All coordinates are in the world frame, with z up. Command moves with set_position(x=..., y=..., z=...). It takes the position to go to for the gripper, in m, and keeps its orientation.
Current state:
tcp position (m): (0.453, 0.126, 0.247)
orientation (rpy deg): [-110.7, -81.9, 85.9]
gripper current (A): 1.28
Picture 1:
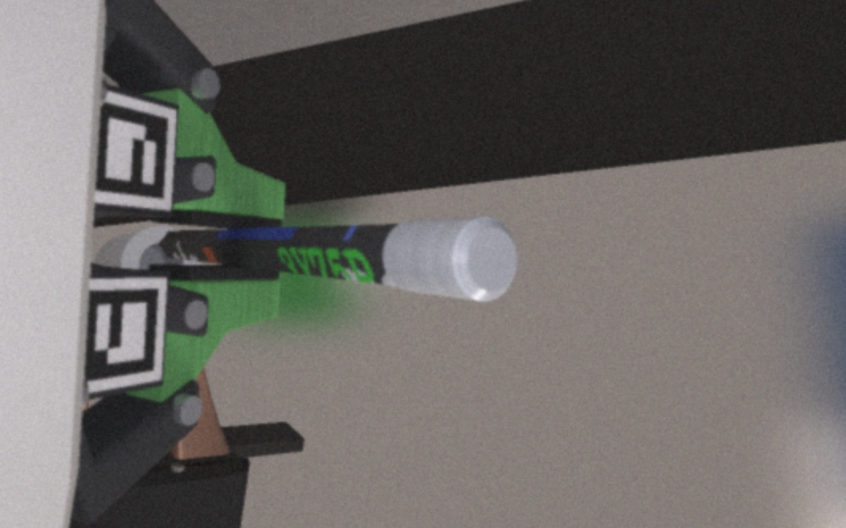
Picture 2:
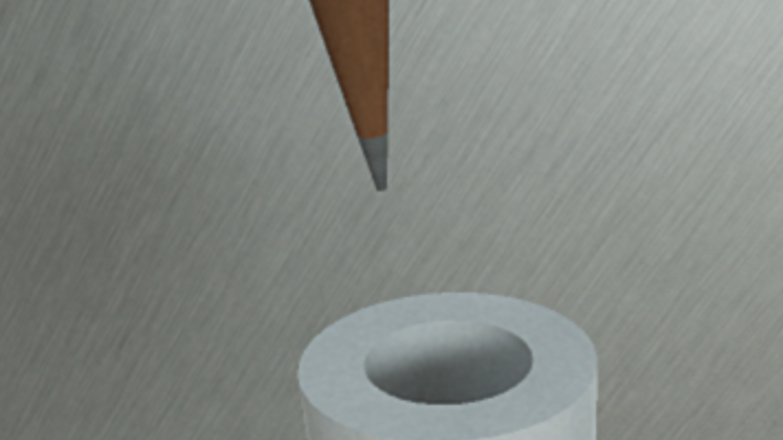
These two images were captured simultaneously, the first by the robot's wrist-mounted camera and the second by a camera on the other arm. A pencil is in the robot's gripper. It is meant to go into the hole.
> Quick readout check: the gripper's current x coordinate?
0.453 m
